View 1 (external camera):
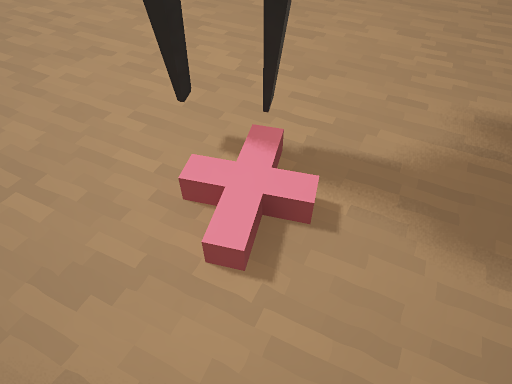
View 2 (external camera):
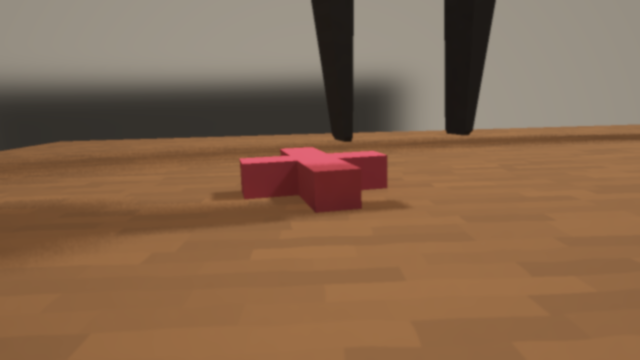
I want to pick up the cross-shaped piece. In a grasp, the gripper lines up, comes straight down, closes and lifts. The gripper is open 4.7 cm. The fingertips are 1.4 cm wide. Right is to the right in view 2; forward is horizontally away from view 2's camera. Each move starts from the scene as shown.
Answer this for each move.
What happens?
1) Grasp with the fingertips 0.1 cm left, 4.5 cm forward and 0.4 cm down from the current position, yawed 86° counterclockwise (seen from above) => The fingers miss it, and close on air.
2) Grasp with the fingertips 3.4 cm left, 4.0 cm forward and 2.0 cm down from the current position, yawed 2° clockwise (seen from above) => A finger hits the cross-shaped piece on the way in.
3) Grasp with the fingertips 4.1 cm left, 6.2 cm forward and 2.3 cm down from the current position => It's held firmly, and lifts cleanly.
